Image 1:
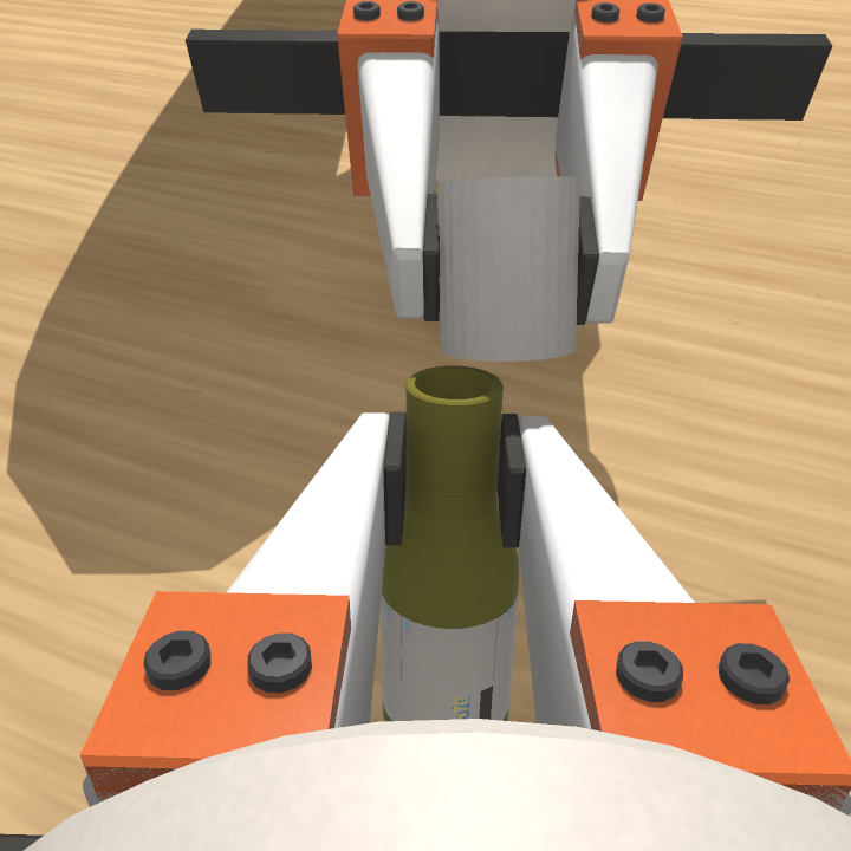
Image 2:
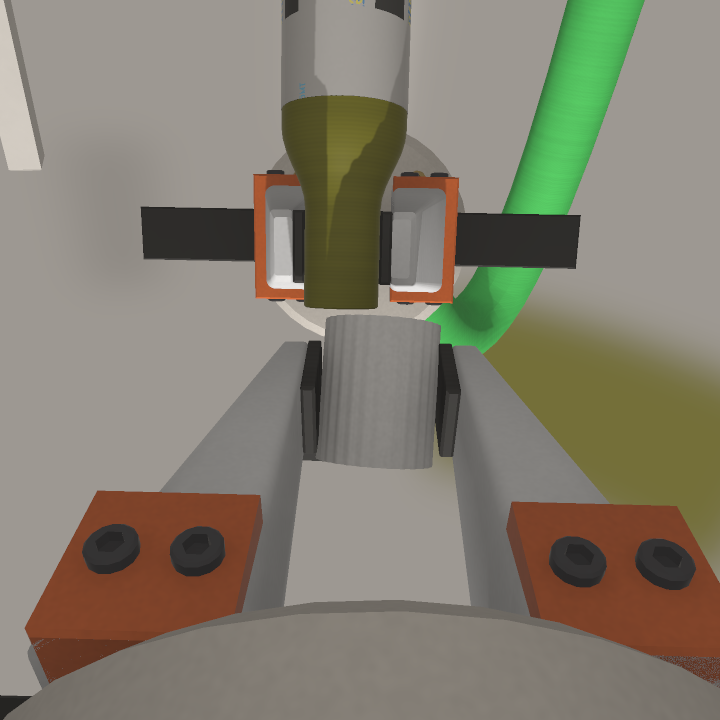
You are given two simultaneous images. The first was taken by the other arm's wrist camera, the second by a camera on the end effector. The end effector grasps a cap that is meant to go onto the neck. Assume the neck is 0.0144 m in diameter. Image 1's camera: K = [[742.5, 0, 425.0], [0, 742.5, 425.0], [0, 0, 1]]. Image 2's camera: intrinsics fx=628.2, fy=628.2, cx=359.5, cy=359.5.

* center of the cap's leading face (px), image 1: [507, 349]
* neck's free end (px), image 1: [454, 383]
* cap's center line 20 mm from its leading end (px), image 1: [507, 216]
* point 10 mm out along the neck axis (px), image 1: [456, 317]
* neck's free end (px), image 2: [340, 307]
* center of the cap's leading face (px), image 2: [383, 323]
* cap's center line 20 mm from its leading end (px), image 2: [375, 434]
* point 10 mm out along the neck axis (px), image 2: [340, 358]
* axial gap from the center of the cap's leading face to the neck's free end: 2.2 mm
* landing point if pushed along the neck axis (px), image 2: [383, 310]
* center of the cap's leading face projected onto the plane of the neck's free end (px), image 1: [506, 362]

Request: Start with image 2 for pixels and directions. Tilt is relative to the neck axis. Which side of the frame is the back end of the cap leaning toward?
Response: Left

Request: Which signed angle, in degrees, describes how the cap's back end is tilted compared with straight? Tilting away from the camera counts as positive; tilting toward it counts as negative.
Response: -11°

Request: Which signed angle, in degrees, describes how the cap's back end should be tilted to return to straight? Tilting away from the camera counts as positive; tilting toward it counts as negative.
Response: +11°

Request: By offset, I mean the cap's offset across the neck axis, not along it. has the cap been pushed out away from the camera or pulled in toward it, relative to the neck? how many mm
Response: pulled in toward the camera, 8.8 mm

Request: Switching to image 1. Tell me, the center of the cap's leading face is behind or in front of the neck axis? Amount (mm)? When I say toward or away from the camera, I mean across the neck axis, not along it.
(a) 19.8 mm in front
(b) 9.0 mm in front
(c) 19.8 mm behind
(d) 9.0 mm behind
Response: d

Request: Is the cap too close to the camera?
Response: No.
